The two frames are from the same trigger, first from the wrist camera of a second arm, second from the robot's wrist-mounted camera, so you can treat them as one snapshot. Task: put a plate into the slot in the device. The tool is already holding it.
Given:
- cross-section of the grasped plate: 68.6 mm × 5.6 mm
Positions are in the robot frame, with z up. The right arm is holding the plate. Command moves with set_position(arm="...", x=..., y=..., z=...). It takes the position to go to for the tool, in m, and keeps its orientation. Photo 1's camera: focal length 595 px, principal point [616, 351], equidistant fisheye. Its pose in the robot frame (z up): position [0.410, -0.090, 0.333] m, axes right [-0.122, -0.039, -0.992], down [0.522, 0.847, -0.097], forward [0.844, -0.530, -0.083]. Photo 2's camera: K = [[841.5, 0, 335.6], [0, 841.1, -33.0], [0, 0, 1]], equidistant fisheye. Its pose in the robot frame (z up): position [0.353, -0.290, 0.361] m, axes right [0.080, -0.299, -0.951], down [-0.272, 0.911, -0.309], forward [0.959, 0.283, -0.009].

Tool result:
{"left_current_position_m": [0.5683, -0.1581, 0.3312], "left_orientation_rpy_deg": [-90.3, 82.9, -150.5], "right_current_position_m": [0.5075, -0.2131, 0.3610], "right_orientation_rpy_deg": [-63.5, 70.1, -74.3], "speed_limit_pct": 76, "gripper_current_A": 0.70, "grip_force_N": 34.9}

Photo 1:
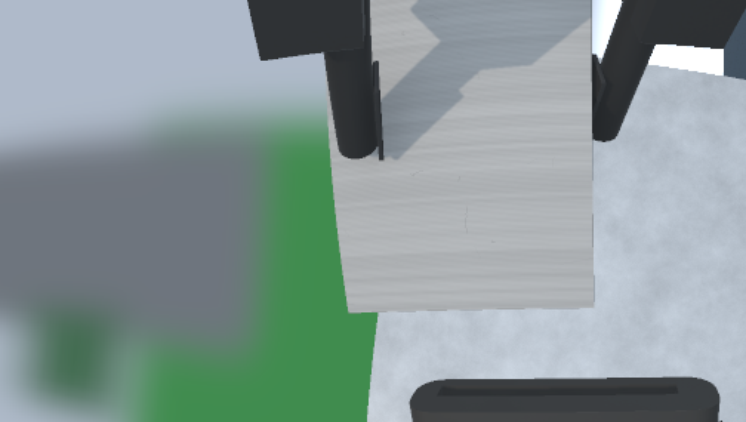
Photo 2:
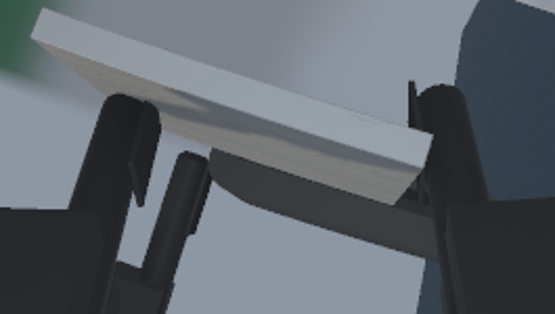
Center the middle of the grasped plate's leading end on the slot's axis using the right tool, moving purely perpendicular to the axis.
set_position(arm="right", x=0.5063, y=-0.2163, z=0.3380)

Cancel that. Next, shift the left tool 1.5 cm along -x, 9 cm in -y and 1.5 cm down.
set_position(arm="left", x=0.5533, y=-0.2481, z=0.3162)
